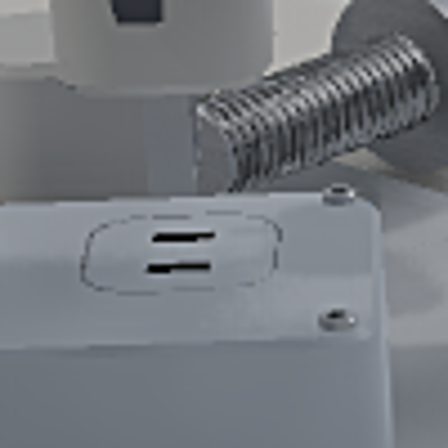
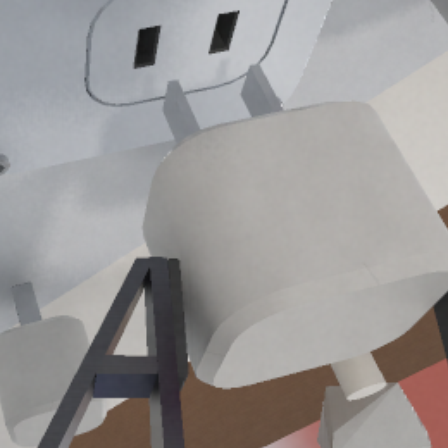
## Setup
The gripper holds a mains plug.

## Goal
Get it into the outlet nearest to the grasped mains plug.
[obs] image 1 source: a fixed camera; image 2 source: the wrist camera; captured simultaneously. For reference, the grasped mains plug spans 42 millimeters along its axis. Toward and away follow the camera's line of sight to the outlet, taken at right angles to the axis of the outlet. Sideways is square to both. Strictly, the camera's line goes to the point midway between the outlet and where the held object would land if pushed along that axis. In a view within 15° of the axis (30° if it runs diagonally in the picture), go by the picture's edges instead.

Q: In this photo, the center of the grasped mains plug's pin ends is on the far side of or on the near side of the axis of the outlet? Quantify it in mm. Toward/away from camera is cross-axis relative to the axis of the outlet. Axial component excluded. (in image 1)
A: 0 mm

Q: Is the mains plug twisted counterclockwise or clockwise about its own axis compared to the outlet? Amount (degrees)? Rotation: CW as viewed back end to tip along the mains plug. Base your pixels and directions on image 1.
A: 0 degrees
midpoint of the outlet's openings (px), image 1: [180, 252]
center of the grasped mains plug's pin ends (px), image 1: [175, 182]
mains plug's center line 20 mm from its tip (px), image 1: [165, 37]
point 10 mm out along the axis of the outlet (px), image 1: [175, 180]
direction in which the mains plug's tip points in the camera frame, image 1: [0.10, 0.98, 0.19]
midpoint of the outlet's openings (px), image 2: [185, 40]
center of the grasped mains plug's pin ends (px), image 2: [209, 85]
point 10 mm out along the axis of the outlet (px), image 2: [208, 87]
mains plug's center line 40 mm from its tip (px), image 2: [321, 320]
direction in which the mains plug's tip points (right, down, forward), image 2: [-0.27, -0.84, 0.47]
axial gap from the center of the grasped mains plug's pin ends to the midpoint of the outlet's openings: 10 mm
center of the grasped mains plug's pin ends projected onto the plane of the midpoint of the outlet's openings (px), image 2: [187, 40]
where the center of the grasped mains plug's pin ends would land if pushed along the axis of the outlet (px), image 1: [181, 251]
